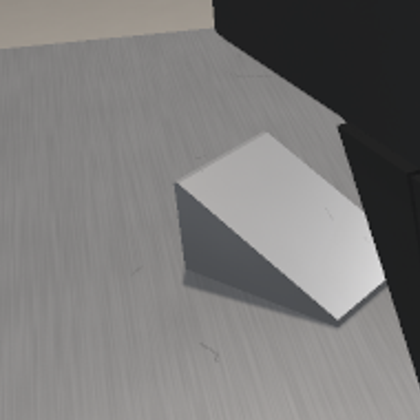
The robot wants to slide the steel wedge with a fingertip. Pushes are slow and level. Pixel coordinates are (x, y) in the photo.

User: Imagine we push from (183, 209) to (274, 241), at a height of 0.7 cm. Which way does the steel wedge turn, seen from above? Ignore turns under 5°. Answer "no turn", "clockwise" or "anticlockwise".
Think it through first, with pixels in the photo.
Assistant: In the photo, it goes mostly right.
The center of mass is at (278, 229). Projected to the push's height, it's at (278, 241).
The push's line passes through the center of mass.
Pushing right, through the center of mass, slides it with almost no turn.
Answer: no turn
